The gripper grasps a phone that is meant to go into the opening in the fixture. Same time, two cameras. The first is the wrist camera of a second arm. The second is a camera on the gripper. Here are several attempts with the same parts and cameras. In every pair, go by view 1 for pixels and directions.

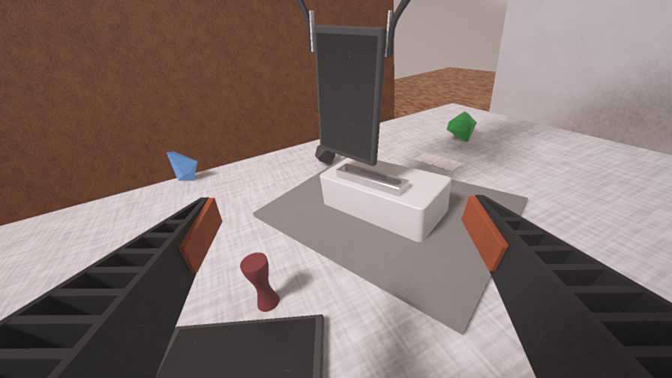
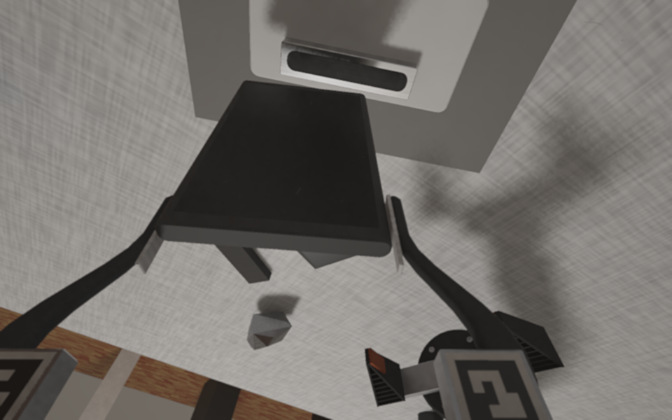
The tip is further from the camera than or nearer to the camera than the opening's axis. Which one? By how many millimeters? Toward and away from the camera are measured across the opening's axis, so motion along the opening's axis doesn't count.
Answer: further, 5.8 mm
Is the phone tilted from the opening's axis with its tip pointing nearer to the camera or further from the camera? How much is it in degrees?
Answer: further, 3°
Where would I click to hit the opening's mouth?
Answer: (370, 174)
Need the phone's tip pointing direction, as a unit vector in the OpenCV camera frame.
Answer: [0.02, 0.83, 0.56]

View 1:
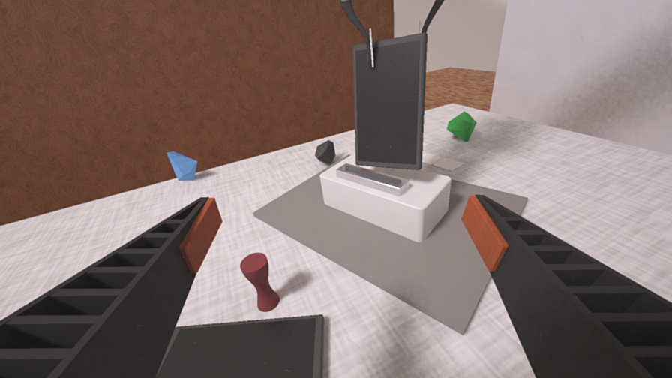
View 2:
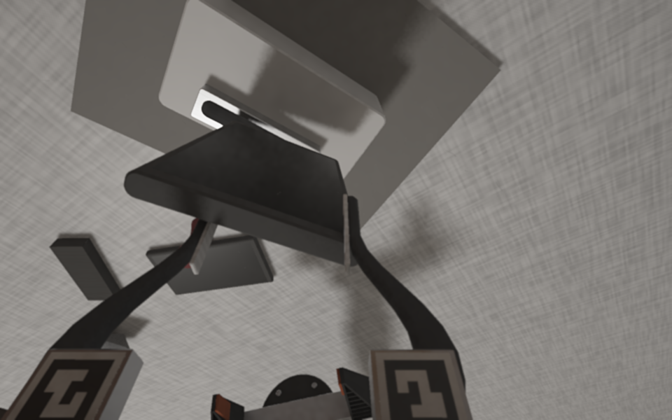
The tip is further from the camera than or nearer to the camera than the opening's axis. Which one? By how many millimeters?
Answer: nearer, 4.0 mm
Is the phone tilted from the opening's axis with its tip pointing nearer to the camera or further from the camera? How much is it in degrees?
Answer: nearer, 16°
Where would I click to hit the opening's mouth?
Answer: (370, 174)
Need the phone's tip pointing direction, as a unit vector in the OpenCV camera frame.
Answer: [0.04, 0.96, 0.27]

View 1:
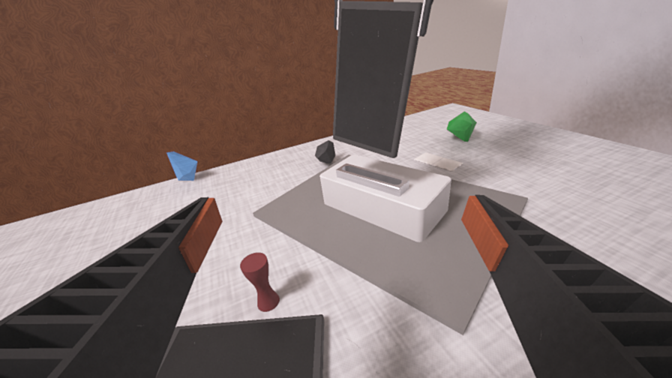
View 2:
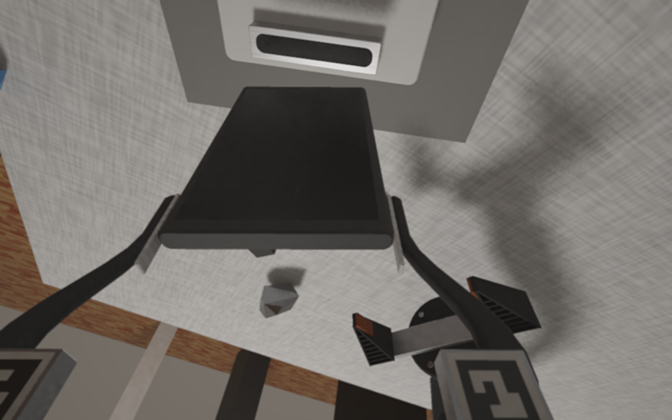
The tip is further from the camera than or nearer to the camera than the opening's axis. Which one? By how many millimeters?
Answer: nearer, 9.0 mm
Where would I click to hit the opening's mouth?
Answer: (370, 174)
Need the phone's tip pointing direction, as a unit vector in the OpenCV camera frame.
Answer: [-0.05, 0.85, 0.52]

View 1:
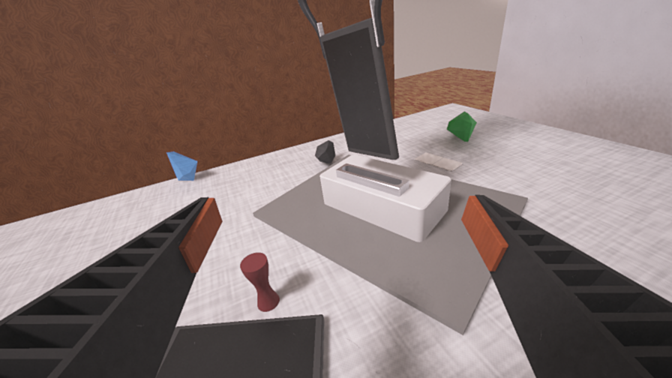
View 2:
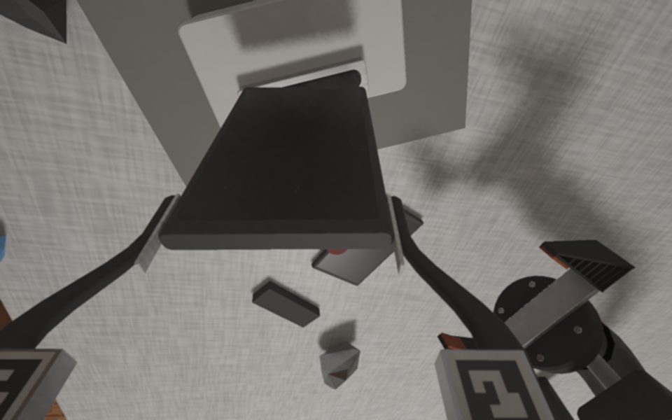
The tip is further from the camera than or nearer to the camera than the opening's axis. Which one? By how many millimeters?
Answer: further, 4.0 mm
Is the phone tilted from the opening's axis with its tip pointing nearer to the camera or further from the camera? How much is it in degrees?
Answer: nearer, 3°
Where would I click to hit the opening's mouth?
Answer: (370, 174)
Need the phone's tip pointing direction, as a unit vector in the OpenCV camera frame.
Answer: [0.25, 0.86, 0.45]

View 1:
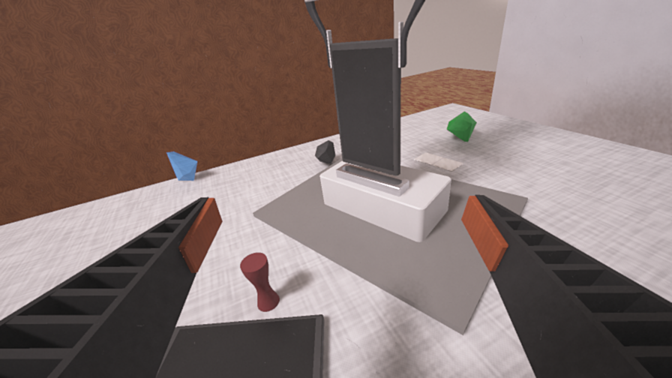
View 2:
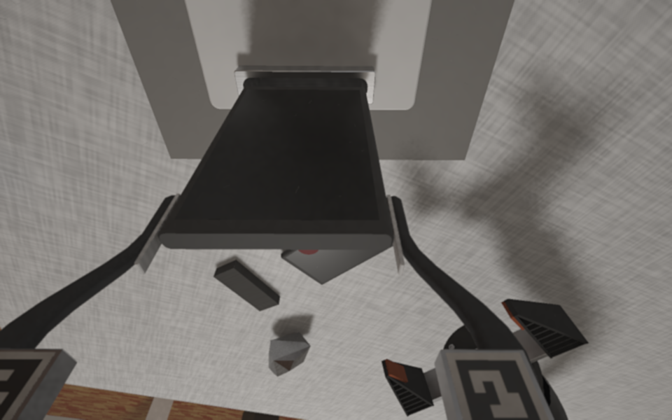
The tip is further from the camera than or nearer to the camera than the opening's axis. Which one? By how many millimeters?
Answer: 0.0 mm
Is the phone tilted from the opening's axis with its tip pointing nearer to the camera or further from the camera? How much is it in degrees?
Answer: 0°
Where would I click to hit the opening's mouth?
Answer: (370, 174)
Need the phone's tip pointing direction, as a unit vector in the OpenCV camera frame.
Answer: [0.12, 0.85, 0.51]

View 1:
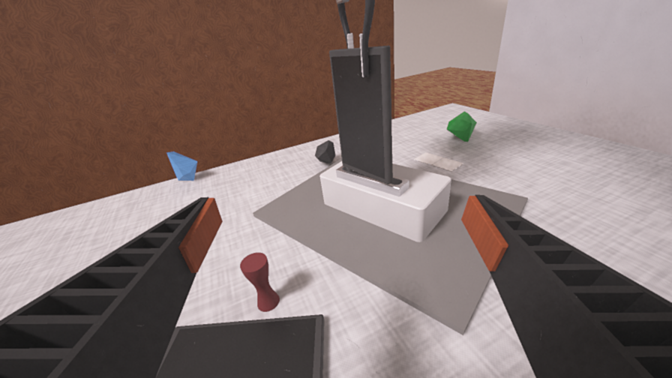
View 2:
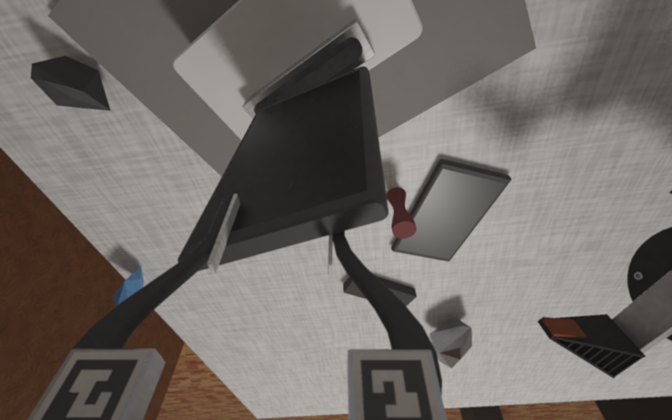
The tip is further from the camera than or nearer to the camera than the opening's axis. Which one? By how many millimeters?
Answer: nearer, 4.8 mm
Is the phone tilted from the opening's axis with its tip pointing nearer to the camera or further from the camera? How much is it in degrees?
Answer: nearer, 2°
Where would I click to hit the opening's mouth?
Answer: (370, 174)
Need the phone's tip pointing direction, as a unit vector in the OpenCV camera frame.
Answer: [0.12, 0.87, 0.48]
